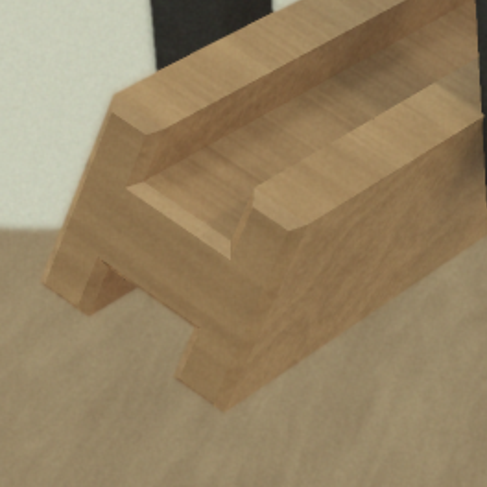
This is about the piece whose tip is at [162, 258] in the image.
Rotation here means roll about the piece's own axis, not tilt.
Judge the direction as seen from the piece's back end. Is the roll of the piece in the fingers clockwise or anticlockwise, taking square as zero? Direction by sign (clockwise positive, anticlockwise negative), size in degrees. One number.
-28
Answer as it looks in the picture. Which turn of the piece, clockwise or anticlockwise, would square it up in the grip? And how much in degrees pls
28° anticlockwise
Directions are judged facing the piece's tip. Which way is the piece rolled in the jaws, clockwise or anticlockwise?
Clockwise
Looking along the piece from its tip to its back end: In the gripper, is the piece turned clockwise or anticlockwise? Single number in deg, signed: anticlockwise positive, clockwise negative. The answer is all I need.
-28
